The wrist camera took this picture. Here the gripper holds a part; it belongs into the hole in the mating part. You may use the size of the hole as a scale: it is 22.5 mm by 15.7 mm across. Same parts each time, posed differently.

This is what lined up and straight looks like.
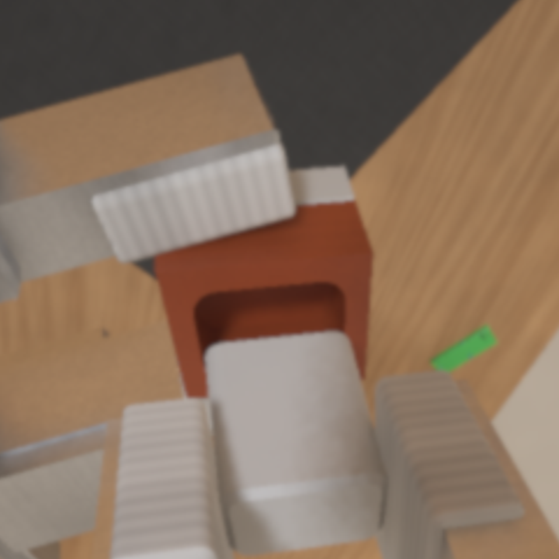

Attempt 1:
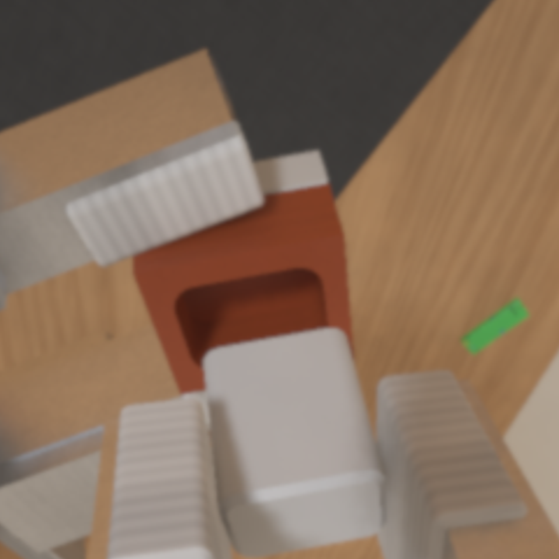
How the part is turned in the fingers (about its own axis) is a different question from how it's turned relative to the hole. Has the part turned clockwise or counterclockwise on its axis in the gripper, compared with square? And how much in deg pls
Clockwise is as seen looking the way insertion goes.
counterclockwise, 5.3 degrees
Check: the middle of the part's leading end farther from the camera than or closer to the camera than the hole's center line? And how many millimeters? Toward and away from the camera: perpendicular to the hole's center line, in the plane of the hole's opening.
0 mm
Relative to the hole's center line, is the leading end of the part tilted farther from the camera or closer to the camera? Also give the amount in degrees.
0.0 degrees
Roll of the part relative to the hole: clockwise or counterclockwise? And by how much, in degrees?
clockwise, 0.3 degrees
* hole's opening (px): [254, 322]

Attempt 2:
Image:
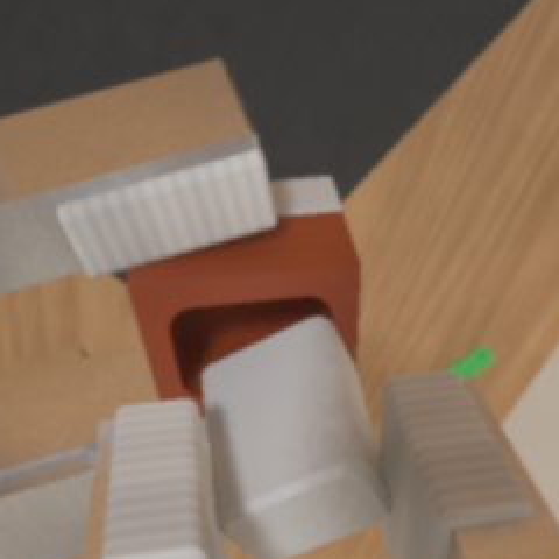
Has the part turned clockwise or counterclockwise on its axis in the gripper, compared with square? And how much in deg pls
counterclockwise, 23.3 degrees
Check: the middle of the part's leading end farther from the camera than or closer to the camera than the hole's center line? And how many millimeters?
farther, 3 mm
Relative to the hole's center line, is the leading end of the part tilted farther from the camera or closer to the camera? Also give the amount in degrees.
closer, 1.6 degrees
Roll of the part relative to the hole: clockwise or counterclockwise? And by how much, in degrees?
counterclockwise, 23.3 degrees
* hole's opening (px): [255, 350]

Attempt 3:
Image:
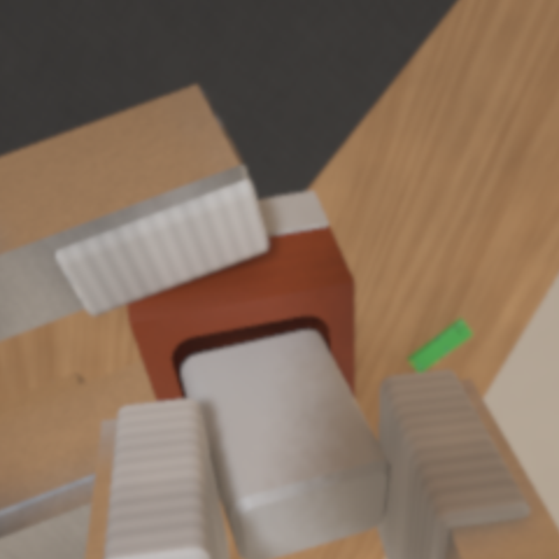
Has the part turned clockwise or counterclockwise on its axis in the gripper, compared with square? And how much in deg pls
counterclockwise, 0.1 degrees
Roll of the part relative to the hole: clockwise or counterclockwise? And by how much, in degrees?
clockwise, 2.2 degrees
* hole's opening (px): [256, 370]

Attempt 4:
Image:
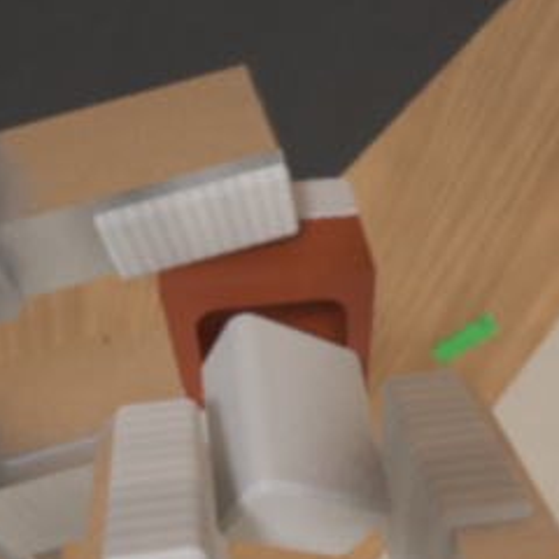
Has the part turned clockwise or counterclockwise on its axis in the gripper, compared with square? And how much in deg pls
clockwise, 31.4 degrees
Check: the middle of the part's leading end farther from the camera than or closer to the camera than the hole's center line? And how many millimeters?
closer, 3 mm
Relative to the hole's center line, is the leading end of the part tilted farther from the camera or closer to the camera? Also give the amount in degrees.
closer, 4.1 degrees
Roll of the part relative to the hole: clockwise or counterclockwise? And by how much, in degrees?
clockwise, 31.4 degrees
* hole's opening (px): [274, 347]

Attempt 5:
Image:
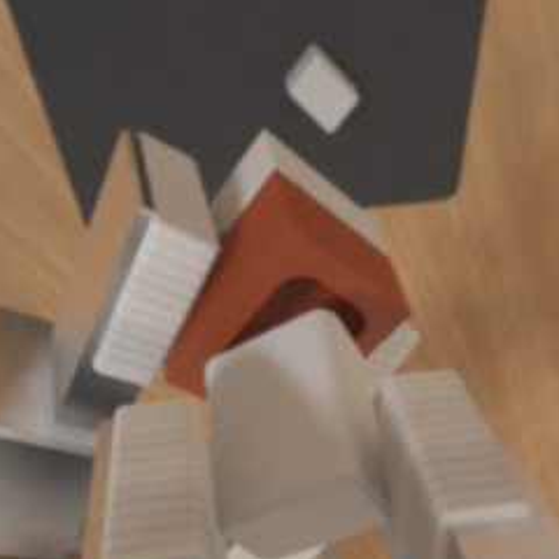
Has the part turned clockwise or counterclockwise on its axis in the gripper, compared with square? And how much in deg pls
counterclockwise, 27.4 degrees
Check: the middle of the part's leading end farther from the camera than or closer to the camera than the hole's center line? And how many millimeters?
closer, 2 mm
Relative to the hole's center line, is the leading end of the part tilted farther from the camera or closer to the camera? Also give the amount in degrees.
closer, 3.8 degrees
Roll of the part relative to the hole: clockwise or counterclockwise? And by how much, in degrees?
clockwise, 20.5 degrees
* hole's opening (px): [287, 348]

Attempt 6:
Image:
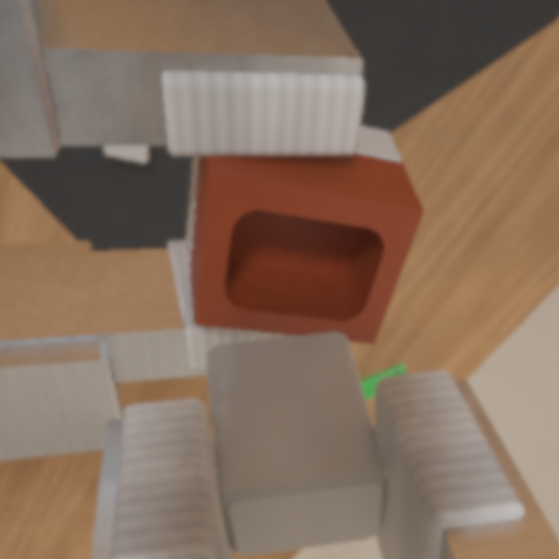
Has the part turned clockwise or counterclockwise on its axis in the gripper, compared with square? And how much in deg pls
0.0 degrees
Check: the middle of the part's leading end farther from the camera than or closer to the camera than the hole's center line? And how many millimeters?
farther, 6 mm
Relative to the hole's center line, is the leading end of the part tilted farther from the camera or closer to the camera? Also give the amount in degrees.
0.0 degrees
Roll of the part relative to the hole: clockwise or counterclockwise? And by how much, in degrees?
counterclockwise, 14.4 degrees
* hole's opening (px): [303, 270]

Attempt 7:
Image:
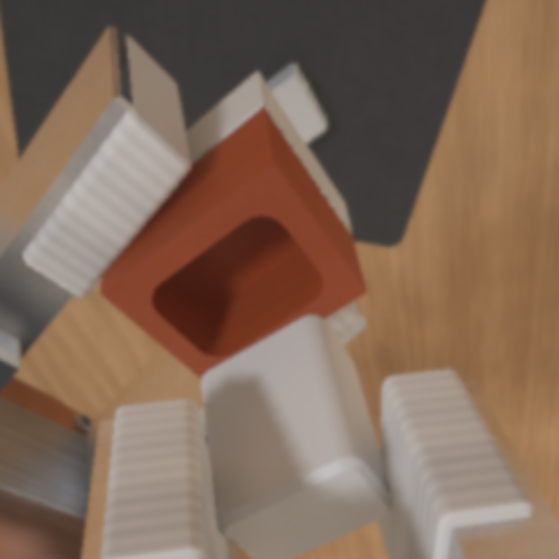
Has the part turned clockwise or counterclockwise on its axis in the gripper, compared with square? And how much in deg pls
counterclockwise, 27.8 degrees
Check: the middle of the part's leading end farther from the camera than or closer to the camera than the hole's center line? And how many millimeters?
farther, 7 mm
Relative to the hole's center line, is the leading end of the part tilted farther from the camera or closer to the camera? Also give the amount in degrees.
farther, 1.9 degrees
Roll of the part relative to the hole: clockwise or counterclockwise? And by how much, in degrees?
clockwise, 5.2 degrees
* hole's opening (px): [238, 293]
